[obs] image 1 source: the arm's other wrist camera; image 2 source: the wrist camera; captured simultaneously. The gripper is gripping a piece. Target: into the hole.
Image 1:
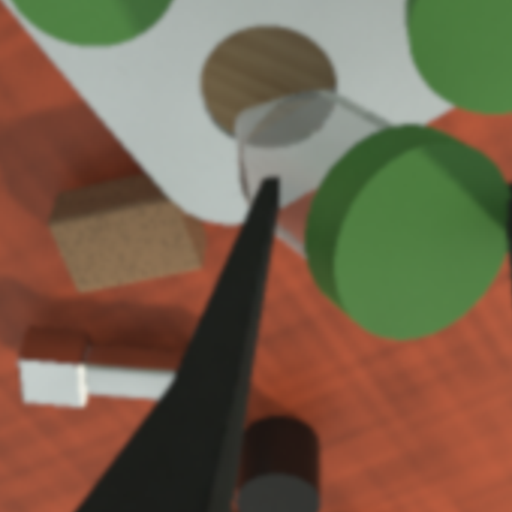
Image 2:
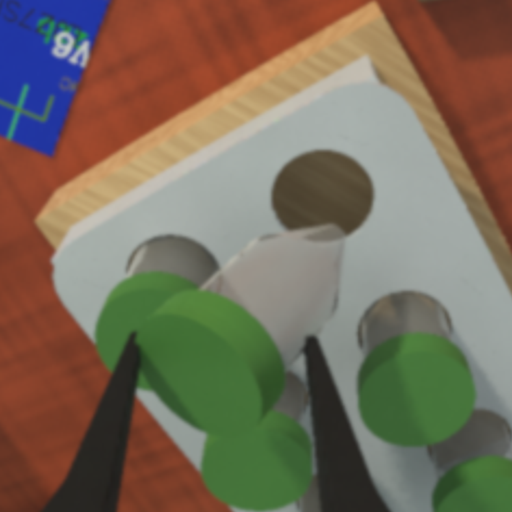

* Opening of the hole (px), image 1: (268, 88)
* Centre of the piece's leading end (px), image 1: (250, 124)
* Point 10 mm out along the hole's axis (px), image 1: (266, 118)
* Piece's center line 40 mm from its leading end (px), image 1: (390, 218)
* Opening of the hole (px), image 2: (322, 198)
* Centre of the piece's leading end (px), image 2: (334, 235)
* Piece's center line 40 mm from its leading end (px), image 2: (224, 349)
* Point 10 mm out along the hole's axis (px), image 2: (323, 217)
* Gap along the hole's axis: 14.9 mm
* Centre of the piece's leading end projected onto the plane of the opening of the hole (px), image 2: (331, 206)
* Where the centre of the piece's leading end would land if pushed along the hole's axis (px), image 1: (255, 79)

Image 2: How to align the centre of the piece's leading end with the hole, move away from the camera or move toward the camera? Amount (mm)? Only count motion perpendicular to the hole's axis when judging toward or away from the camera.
Toward, 1.9 mm

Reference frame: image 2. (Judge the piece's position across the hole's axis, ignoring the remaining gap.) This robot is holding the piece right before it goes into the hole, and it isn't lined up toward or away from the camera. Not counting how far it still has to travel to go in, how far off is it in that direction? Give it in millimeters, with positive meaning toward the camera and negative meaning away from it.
-1.9 mm

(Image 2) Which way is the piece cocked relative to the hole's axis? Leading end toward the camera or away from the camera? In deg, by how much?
Toward, 5°

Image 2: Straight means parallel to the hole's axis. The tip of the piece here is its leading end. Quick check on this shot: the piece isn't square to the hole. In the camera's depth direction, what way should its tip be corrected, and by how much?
Away from the camera, 5°

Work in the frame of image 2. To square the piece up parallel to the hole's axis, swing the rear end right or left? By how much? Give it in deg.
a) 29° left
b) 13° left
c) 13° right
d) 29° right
d

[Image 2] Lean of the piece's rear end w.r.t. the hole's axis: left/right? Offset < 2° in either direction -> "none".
Left
